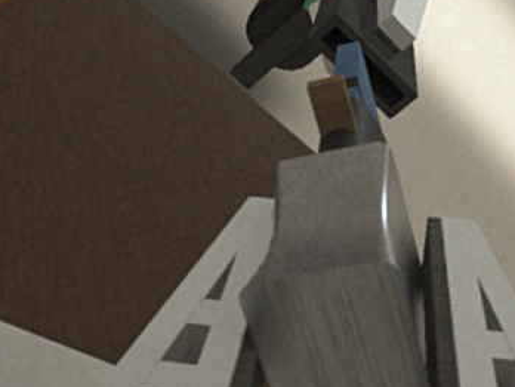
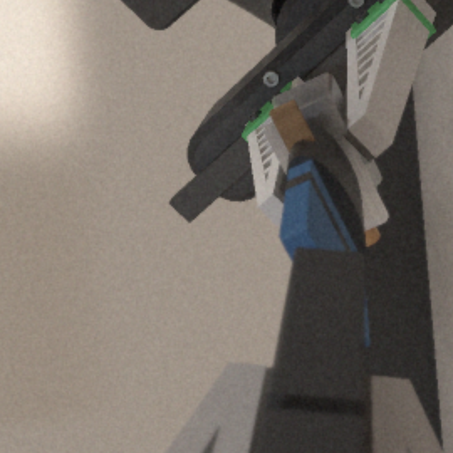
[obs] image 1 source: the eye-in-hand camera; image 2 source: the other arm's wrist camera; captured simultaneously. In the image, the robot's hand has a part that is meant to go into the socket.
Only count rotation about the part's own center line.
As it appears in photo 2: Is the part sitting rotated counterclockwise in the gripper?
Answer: no
